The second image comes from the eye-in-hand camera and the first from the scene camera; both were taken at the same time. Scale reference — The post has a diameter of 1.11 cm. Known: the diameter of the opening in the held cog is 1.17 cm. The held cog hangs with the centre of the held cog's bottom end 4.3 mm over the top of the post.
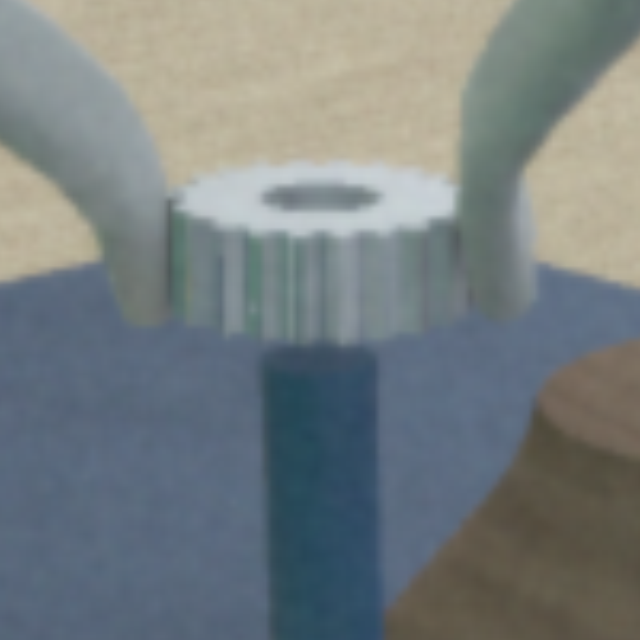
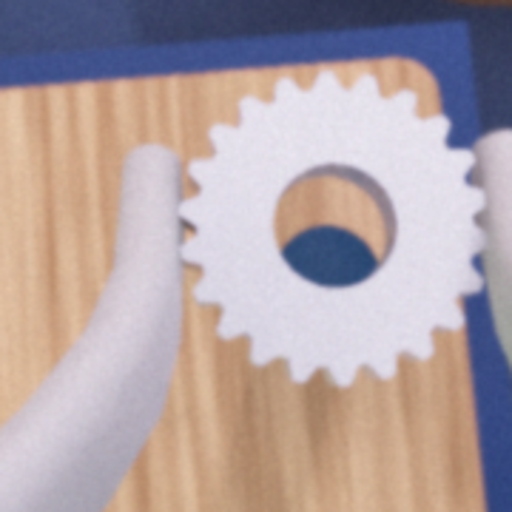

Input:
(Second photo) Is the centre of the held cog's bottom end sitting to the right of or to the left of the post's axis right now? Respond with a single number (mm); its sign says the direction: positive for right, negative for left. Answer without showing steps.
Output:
0
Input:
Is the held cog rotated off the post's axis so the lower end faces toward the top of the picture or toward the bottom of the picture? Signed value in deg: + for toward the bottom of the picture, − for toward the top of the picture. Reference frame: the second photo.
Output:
0.0
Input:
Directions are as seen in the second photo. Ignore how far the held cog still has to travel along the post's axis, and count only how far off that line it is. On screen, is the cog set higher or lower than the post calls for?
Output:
higher
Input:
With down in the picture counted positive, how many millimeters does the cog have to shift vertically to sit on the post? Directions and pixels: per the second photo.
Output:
4 mm
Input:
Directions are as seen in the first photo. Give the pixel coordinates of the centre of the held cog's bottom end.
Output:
(321, 302)
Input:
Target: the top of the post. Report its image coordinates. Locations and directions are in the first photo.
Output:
(318, 357)
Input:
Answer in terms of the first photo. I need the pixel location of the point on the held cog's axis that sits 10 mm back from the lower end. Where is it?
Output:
(320, 201)
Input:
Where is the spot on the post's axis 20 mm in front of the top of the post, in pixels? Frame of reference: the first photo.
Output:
(311, 152)
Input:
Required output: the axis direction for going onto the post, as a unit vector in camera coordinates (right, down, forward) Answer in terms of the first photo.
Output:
[-0.01, 0.95, 0.30]
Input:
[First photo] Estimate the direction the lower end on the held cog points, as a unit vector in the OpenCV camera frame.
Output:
[-0.03, 0.95, 0.30]
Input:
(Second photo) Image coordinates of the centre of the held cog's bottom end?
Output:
(326, 235)
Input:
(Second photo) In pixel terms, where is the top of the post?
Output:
(327, 279)
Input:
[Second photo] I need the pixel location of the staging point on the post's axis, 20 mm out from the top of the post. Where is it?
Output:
(339, 265)
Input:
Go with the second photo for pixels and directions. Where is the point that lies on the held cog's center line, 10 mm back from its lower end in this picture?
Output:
(334, 225)
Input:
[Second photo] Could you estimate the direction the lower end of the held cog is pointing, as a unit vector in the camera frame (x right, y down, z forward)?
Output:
[0.01, 0.22, 0.97]
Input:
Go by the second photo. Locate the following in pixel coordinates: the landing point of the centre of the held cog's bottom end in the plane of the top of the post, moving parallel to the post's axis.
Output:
(324, 239)
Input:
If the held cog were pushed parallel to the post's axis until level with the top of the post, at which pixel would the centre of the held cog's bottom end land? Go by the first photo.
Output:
(322, 346)
